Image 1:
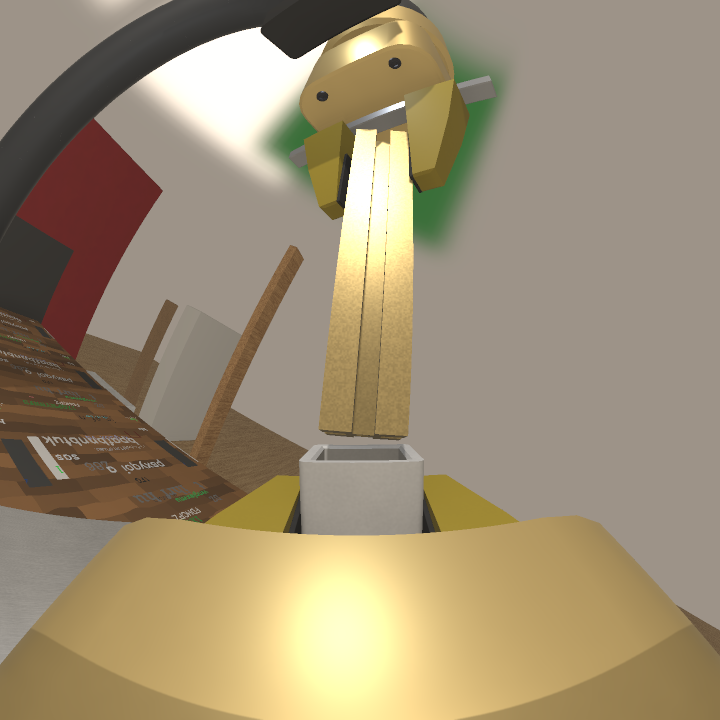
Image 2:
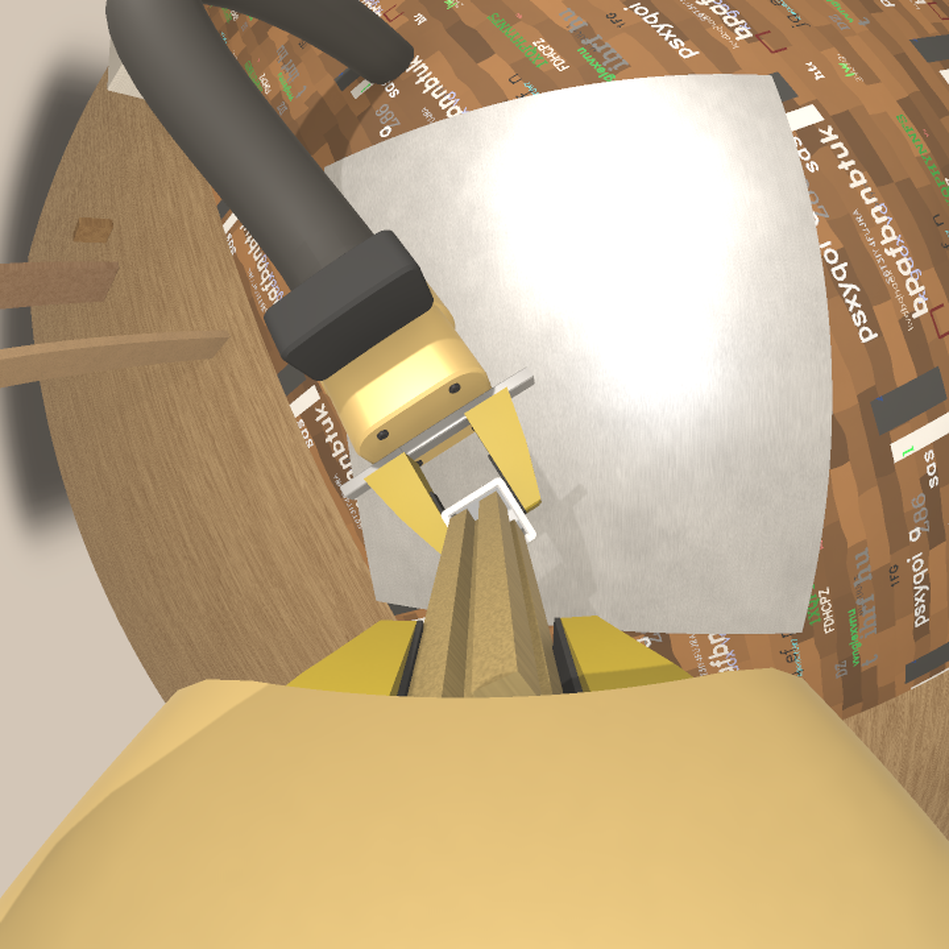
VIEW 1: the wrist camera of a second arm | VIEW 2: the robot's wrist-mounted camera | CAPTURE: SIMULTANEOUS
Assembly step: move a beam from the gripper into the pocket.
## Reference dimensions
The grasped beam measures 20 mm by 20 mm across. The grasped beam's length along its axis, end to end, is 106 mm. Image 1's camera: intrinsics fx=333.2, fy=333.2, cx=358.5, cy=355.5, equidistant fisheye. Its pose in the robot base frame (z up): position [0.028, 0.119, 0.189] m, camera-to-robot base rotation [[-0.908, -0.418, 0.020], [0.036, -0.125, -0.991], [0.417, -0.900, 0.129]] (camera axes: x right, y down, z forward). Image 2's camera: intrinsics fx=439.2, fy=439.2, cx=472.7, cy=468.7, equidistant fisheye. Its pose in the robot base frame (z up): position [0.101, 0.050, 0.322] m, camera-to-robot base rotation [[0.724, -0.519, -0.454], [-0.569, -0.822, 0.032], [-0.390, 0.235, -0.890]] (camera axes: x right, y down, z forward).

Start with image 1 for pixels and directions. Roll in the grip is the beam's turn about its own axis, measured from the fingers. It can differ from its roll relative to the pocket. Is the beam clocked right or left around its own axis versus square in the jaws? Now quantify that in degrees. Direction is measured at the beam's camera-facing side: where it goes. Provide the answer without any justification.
30° right
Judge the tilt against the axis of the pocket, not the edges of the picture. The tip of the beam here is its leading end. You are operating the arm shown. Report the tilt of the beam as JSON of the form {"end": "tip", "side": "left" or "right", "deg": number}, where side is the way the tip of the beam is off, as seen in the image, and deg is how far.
{"end": "tip", "side": "left", "deg": 5}
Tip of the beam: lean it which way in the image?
Right
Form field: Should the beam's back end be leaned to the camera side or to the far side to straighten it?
The back end should be leaned 10° to the camera side.
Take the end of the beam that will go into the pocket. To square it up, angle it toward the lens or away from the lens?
Away from the lens
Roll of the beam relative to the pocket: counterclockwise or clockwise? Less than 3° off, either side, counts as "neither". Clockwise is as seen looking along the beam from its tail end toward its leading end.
neither
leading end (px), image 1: [363, 435]
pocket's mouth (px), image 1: [361, 452]
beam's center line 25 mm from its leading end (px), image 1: [370, 341]
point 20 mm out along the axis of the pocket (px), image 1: [361, 373]
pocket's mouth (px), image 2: [488, 525]
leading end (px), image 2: [487, 526]
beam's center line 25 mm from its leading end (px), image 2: [488, 551]
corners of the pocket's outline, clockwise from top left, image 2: [450, 516], [497, 486], [527, 533], [480, 562]
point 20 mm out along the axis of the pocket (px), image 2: [488, 532]
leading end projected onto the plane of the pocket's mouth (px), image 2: [487, 525]
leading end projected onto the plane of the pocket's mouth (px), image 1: [363, 452]
